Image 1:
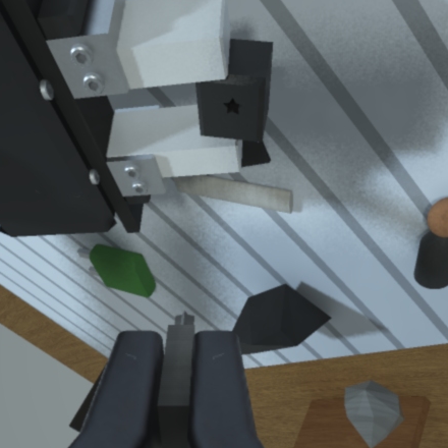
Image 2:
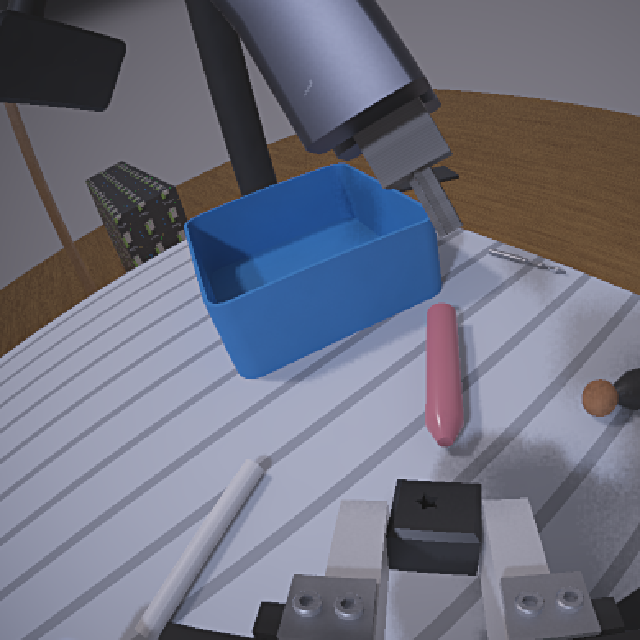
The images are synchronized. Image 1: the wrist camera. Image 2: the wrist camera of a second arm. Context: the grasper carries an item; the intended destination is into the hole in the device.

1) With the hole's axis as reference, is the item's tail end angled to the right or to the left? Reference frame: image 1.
Right
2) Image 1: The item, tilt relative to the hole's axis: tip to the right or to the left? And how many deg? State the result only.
Left, 5°
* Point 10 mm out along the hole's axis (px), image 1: [226, 132]
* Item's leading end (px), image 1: [185, 317]
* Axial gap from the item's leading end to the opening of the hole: 67.7 mm
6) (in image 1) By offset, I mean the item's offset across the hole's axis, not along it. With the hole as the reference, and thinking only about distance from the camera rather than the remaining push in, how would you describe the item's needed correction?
Closer to the camera
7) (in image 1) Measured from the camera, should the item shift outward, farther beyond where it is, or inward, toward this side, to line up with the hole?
Inward
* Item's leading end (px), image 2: [453, 231]
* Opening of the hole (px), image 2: [427, 501]
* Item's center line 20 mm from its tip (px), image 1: [180, 369]
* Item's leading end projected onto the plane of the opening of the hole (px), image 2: [447, 504]
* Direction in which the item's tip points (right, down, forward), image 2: [0.48, 0.86, 0.18]
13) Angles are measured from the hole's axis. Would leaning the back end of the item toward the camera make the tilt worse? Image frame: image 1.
Yes
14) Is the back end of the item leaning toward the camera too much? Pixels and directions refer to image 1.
Yes
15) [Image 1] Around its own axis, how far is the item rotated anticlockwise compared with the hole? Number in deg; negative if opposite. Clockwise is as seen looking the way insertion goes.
0
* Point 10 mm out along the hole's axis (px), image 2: [427, 473]
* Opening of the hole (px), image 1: [232, 107]
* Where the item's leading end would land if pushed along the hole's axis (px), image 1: [231, 120]
